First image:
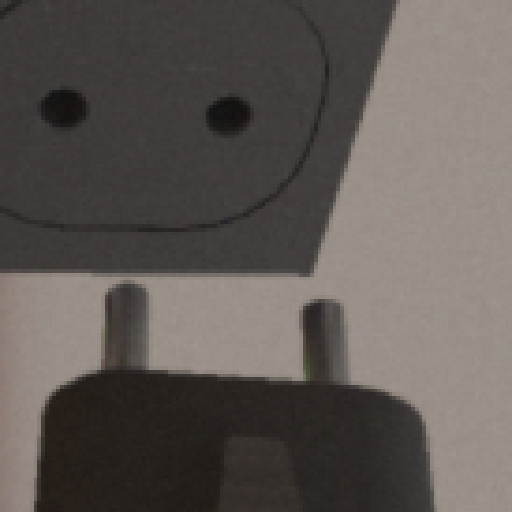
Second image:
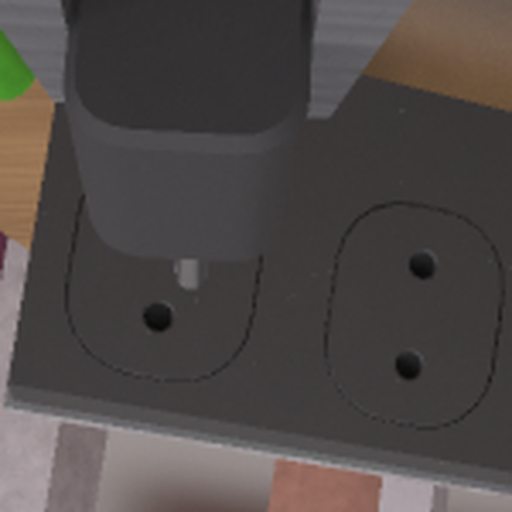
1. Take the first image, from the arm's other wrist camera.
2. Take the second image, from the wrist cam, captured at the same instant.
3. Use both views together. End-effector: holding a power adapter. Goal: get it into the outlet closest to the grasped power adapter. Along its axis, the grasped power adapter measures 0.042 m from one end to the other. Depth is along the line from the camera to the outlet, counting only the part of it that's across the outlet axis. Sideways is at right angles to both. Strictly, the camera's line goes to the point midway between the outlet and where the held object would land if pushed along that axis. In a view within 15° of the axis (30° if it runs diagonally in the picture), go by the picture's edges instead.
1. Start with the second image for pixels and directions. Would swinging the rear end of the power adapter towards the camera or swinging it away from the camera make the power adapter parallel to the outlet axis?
Towards

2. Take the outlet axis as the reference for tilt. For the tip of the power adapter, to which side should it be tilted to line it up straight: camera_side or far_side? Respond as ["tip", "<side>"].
["tip", "far_side"]

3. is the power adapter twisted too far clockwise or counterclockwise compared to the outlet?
counterclockwise

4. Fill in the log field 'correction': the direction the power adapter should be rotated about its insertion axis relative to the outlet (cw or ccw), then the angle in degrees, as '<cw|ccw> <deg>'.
cw 5

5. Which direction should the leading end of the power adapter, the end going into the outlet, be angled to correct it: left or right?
left
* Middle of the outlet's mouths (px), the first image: (145, 113)
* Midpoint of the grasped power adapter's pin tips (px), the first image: (226, 301)
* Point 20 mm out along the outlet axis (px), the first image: (182, 225)
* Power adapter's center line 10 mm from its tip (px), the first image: (227, 384)
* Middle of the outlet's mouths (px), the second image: (167, 263)
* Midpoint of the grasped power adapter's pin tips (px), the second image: (194, 215)
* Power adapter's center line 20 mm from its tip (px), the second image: (193, 129)
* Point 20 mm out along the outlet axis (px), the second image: (182, 228)
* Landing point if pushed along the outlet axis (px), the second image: (168, 273)
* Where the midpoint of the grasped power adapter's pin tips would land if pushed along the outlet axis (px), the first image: (161, 111)
